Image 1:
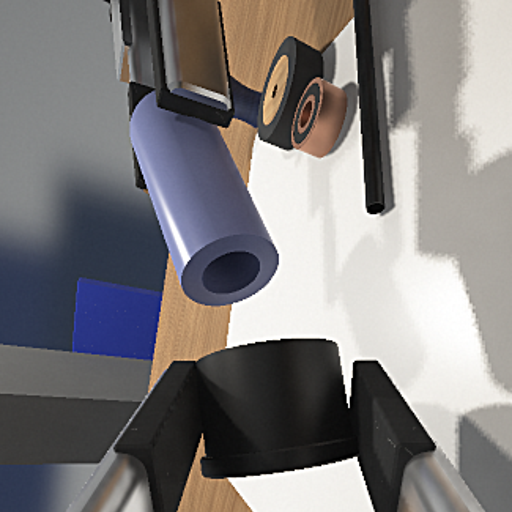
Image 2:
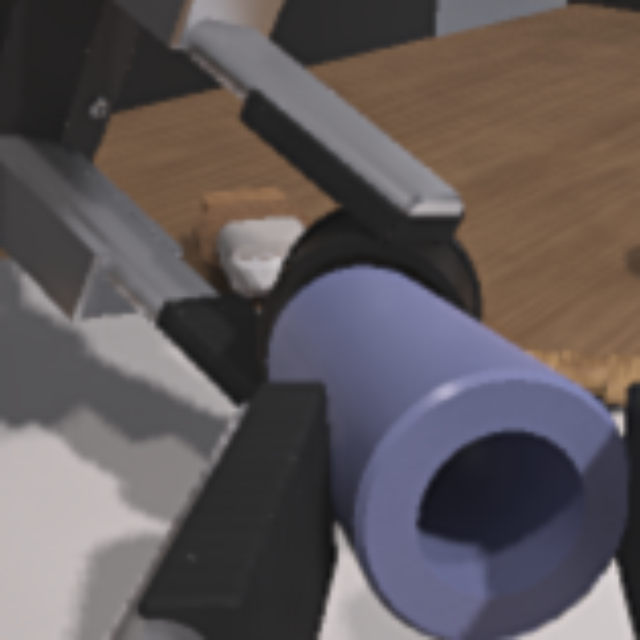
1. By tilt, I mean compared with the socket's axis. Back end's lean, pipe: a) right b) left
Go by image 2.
a

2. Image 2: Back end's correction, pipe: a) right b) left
b

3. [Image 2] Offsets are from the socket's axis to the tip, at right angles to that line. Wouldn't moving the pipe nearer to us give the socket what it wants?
No

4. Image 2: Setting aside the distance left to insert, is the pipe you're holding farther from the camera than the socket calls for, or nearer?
Nearer

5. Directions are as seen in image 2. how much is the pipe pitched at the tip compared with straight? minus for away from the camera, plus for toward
-11°
